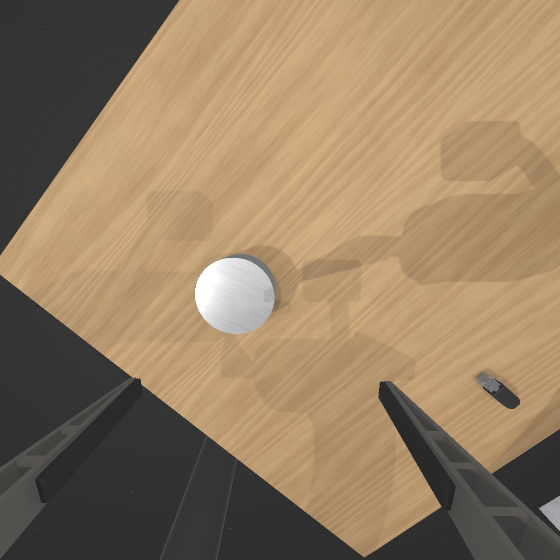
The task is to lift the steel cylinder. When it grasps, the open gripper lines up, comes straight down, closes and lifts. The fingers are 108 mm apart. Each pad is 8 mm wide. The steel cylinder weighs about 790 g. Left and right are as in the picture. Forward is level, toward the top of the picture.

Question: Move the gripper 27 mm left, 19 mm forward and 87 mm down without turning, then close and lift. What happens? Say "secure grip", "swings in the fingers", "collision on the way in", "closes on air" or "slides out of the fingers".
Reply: secure grip

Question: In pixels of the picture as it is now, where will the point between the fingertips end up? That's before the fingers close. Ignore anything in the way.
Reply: (237, 295)

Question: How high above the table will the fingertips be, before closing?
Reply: 27 mm

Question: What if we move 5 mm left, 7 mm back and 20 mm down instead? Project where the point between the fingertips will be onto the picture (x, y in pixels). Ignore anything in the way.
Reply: (254, 374)

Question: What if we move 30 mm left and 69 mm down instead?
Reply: (229, 325)
